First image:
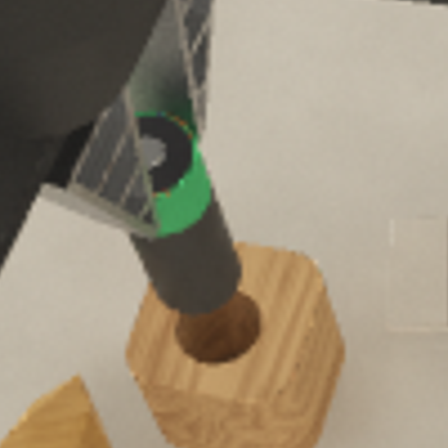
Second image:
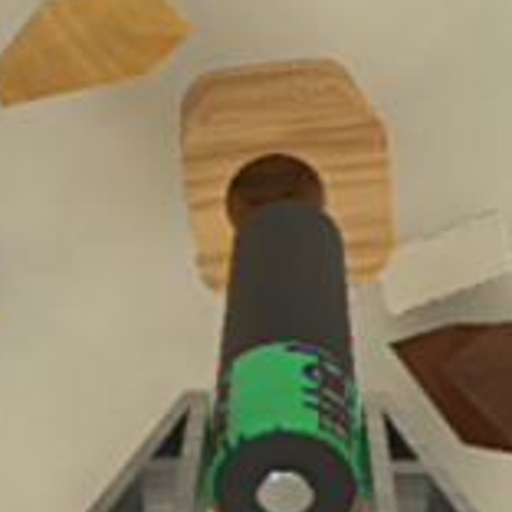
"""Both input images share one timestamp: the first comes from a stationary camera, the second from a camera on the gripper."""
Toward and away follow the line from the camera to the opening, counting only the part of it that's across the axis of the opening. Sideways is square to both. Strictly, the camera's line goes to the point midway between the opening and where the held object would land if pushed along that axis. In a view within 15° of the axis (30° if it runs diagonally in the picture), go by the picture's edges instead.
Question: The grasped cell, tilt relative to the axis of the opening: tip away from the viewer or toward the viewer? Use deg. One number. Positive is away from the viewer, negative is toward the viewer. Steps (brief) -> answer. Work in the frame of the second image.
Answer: Tip at (287, 249)
50 mm back along its center line: (285, 402)
If it were straight, that would be at (318, 375)
The difference has a component of 20.0 px away from the viewer
At about 5.97 px/mm, that's 20.0 / 5.97 = 3.4 mm
Its back end leans asin(3.4 / 50) = 4° that way, so its tip points toward the viewer
=> -4

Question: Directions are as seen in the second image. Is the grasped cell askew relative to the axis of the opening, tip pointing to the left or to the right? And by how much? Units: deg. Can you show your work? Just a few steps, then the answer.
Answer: Tip at (287, 249)
50 mm back along its center line: (285, 402)
If it were straight, that would be at (318, 375)
The difference has a component of 38.7 px to the left
At about 6.86 px/mm, that's 38.7 / 6.86 = 5.6 mm
Its back end leans asin(5.6 / 50) = 6° that way, so its tip points to the right
=> 6 degrees right

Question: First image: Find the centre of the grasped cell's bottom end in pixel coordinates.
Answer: (197, 274)

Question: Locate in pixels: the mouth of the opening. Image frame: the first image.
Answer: (219, 326)

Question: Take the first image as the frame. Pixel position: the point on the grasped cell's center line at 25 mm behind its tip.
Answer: (180, 234)

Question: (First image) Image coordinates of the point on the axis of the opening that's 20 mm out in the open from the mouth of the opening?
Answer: (203, 288)

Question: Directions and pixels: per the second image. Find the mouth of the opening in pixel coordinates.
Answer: (276, 202)

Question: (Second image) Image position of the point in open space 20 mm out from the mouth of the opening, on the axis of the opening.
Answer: (284, 236)

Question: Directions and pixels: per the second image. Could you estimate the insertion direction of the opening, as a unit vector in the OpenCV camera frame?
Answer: [-0.07, -0.39, 0.92]

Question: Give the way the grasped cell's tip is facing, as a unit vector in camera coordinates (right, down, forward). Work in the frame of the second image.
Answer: [0.02, -0.47, 0.88]

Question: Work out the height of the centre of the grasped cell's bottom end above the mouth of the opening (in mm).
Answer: 27.1

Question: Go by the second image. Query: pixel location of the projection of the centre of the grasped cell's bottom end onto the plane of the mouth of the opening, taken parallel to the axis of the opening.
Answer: (275, 202)

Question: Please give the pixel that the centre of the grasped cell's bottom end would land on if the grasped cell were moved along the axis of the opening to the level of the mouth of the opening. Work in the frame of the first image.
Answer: (218, 326)

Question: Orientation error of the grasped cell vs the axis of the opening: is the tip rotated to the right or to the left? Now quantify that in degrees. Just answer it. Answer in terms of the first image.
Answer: 0 degrees
